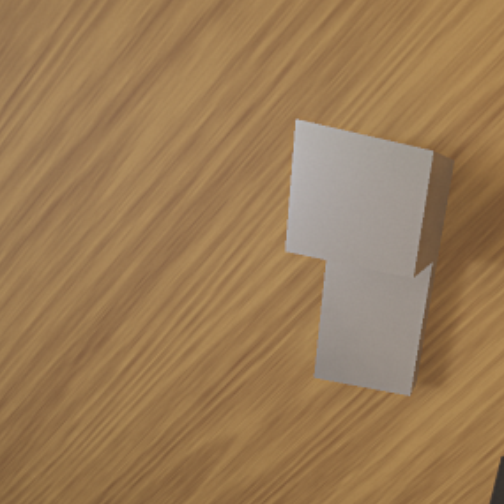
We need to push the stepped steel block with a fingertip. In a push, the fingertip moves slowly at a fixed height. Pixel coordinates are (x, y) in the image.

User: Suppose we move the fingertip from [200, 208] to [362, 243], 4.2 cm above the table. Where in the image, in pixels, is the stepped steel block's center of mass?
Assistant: [378, 237]

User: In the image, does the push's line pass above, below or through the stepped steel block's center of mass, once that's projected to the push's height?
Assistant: Through it

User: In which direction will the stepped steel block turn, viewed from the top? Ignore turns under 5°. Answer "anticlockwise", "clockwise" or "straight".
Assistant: straight
